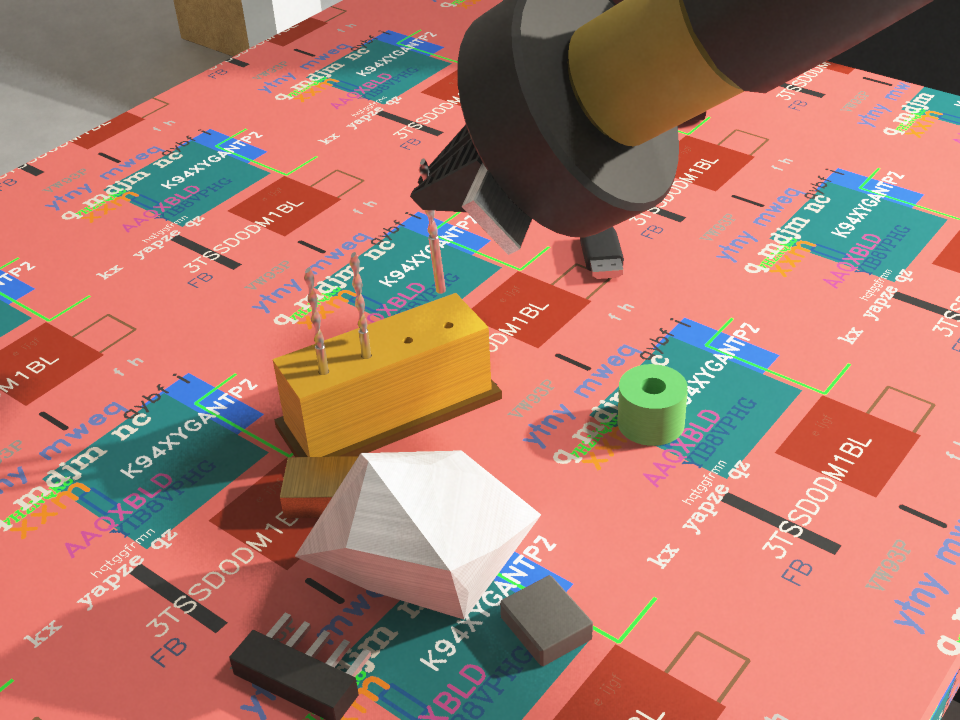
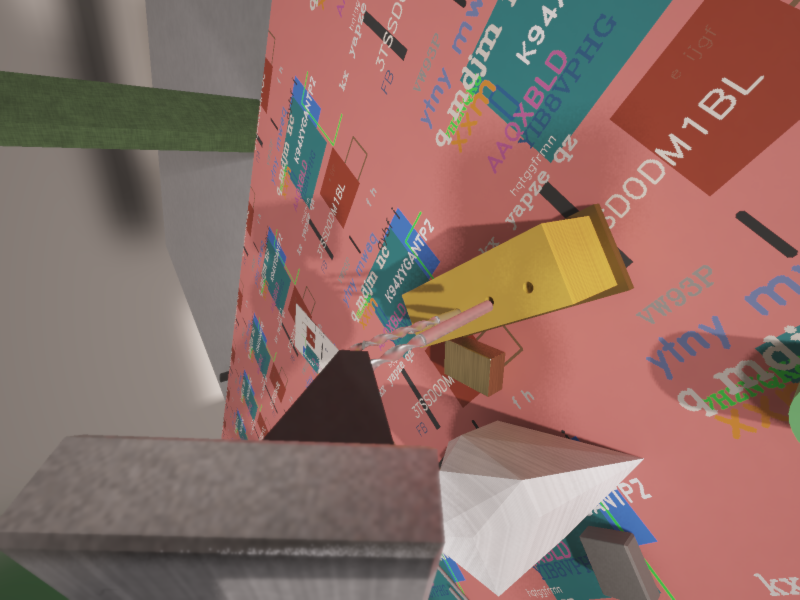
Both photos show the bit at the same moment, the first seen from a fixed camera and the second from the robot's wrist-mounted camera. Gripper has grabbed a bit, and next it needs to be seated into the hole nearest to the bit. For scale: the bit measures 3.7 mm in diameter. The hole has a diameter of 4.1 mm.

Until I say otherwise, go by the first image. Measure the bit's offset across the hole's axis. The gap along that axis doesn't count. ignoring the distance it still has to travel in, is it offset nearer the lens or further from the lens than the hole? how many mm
nearer the lens, 2 mm
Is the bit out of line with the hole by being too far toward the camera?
Yes
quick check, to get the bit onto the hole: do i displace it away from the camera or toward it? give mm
away from the camera, 2 mm
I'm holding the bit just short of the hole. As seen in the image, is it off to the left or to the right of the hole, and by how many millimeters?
To the left, 2 mm
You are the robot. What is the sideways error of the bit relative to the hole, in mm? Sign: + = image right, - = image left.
-2 mm
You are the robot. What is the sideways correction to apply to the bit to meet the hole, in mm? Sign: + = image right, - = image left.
+2 mm
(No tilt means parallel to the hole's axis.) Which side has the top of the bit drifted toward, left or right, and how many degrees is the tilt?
Left, 3°
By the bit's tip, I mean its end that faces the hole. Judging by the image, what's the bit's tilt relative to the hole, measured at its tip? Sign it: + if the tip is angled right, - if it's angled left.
3°
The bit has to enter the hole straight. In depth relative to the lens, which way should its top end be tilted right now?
Away from the lens
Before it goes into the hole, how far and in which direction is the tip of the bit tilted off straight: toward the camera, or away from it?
8° away from the camera
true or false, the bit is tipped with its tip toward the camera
false
